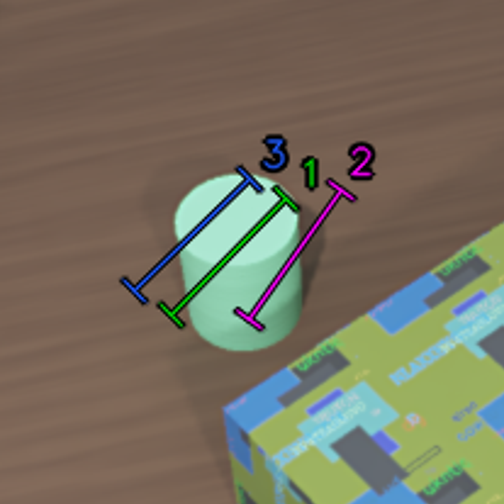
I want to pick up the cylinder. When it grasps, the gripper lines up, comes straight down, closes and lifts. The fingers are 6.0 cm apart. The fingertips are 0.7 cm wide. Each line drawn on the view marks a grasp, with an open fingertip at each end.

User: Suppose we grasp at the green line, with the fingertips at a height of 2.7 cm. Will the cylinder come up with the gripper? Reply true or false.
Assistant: true
